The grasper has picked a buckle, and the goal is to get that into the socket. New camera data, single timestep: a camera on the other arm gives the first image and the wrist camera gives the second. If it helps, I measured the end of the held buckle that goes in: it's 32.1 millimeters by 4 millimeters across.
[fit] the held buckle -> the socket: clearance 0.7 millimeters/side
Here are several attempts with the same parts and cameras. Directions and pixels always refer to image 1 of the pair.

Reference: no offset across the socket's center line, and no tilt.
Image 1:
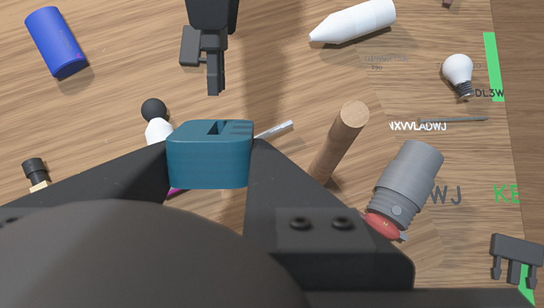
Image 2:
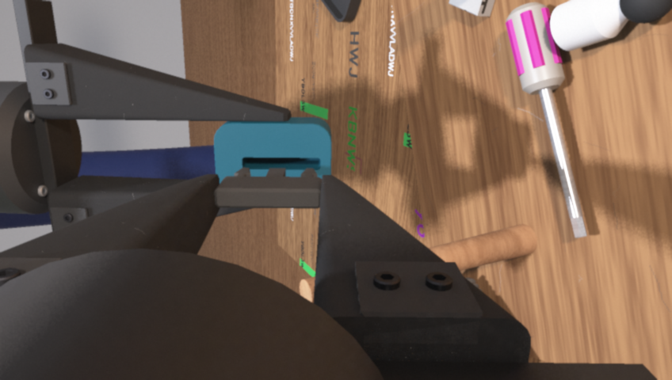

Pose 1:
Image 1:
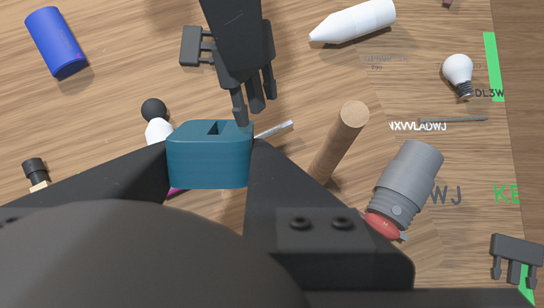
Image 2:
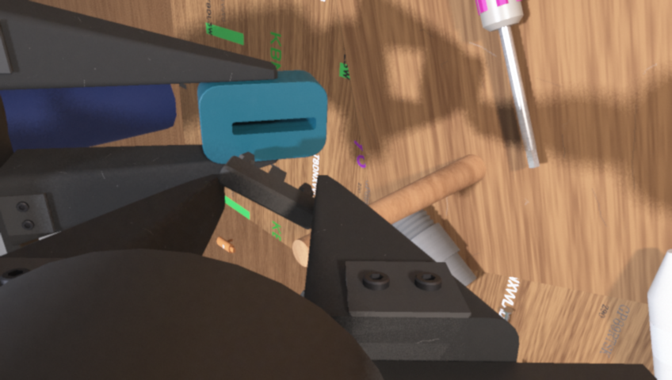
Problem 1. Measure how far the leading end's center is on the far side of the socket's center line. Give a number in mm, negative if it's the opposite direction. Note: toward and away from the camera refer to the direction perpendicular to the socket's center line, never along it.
-1

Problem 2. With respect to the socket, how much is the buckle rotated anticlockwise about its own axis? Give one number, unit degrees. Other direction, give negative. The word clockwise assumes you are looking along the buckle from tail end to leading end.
-29

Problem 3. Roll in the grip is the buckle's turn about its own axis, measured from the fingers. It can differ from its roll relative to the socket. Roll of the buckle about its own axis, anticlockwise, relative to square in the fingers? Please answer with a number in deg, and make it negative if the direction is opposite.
-29

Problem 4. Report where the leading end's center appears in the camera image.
(258, 111)

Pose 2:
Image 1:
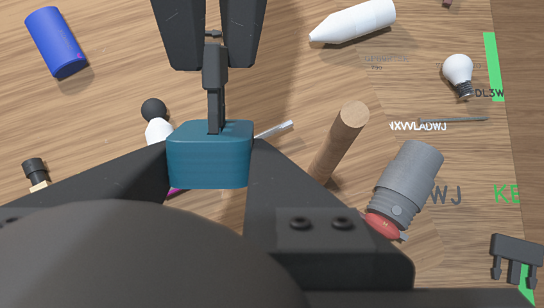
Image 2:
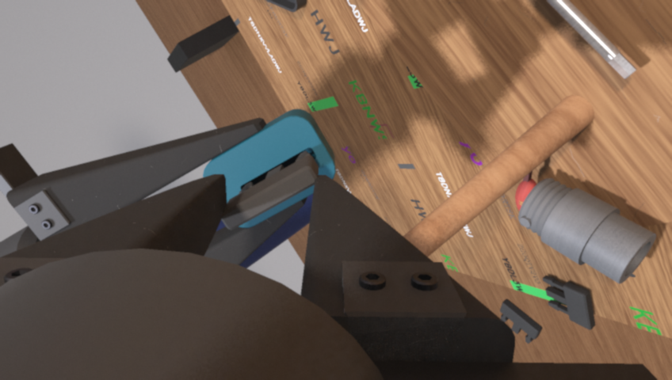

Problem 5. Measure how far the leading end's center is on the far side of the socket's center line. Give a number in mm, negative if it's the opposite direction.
0

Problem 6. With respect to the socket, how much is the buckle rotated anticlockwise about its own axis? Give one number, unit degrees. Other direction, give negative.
0

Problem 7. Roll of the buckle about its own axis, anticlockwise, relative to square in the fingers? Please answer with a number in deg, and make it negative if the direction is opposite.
+30

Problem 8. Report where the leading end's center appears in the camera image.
(217, 126)

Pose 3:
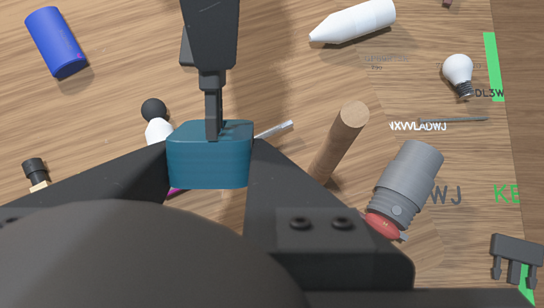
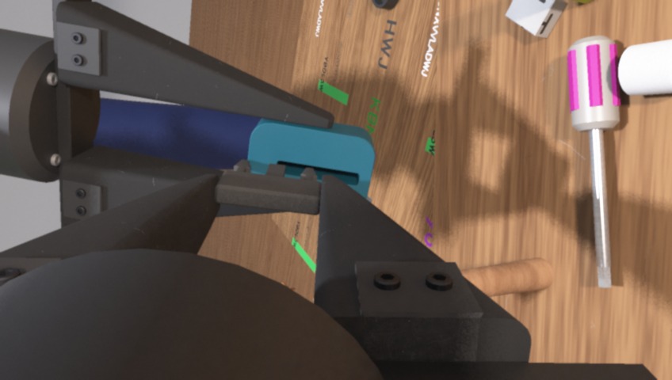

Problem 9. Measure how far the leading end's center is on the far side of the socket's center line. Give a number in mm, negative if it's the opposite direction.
-16

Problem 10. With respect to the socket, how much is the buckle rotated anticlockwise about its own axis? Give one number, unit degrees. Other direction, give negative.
+2

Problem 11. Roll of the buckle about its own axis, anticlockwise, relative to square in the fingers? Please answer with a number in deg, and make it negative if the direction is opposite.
-7

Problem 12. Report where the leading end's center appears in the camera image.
(215, 133)

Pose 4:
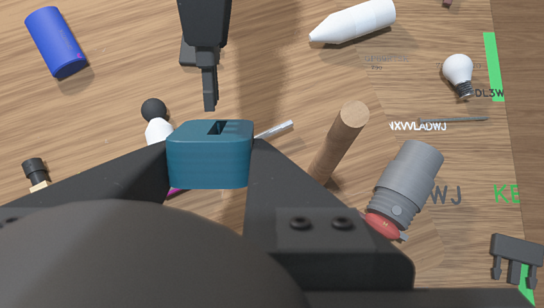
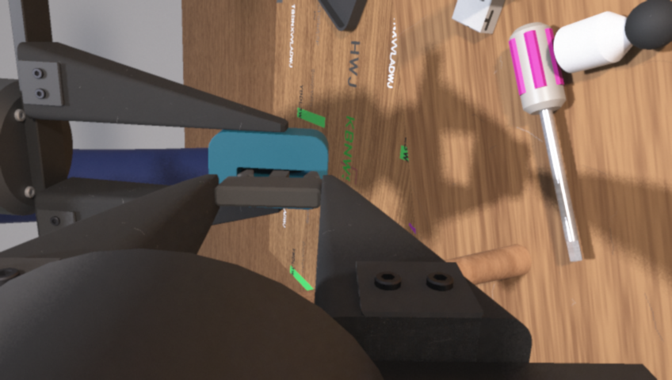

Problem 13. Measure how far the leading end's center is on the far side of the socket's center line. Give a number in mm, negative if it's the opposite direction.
+3

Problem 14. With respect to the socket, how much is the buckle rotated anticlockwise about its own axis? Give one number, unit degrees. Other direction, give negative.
+3

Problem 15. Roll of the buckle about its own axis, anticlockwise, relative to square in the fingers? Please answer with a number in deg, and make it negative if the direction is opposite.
0

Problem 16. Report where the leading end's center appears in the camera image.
(212, 105)
